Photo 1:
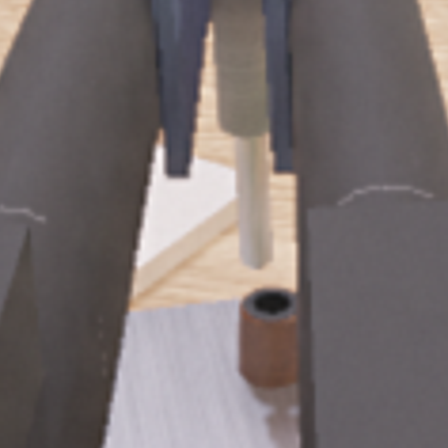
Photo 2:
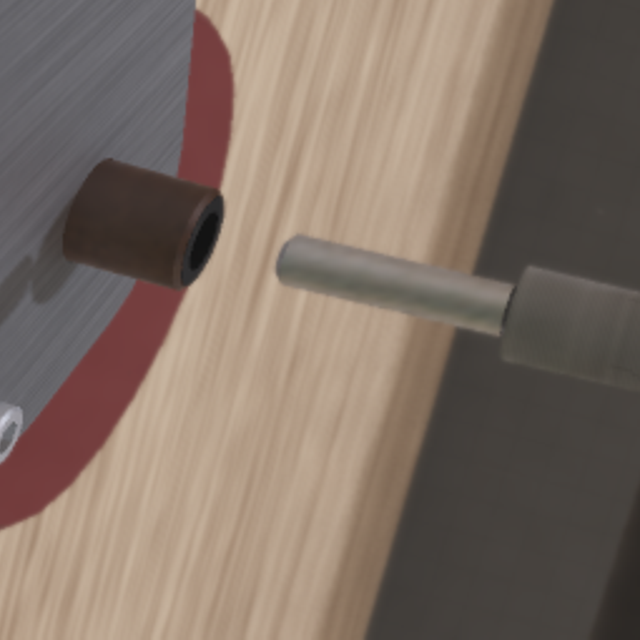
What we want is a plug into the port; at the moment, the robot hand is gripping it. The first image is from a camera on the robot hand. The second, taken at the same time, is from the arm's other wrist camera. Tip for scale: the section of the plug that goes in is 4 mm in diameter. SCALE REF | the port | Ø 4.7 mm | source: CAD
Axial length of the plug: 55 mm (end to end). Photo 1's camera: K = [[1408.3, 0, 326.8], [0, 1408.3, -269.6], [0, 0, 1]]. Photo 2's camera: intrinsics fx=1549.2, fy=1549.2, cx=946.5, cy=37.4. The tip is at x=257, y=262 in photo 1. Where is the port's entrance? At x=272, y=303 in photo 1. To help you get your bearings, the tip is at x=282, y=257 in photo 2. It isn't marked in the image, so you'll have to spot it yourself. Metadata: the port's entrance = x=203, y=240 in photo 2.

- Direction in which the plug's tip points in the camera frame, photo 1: [0.04, 0.98, 0.20]
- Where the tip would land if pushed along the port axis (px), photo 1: x=256, y=314
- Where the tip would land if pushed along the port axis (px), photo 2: x=194, y=233
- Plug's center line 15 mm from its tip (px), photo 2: x=477, y=303
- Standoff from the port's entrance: 6.7 mm
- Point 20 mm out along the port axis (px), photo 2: x=457, y=311
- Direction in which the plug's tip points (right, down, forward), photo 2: [-0.97, -0.25, -0.08]
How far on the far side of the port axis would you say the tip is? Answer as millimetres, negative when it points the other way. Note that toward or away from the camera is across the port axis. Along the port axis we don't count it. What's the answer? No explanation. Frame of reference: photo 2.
-2.8
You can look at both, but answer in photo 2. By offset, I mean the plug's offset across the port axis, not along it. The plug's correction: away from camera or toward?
Away from the camera.
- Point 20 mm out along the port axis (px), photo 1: x=273, y=149
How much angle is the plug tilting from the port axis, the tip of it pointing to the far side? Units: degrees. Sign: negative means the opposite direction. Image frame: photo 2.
3
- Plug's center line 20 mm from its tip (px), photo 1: x=248, y=106
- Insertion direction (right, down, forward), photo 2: [-0.95, -0.30, -0.12]
